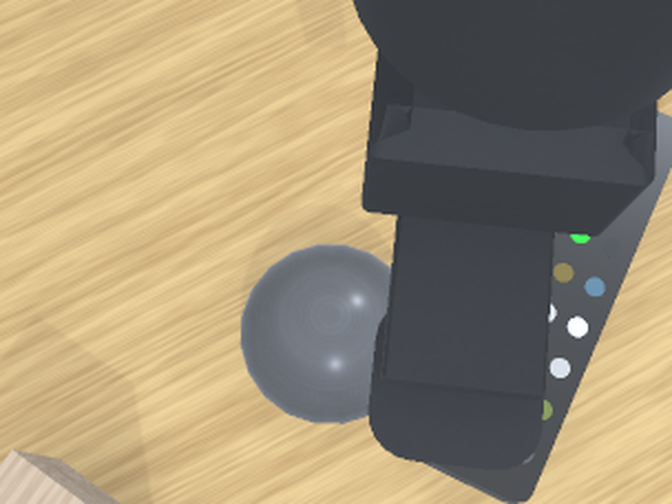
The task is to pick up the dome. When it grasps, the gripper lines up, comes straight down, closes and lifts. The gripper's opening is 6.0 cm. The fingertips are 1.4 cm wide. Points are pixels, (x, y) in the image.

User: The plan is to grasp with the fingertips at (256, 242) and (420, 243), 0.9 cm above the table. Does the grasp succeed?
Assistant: No.
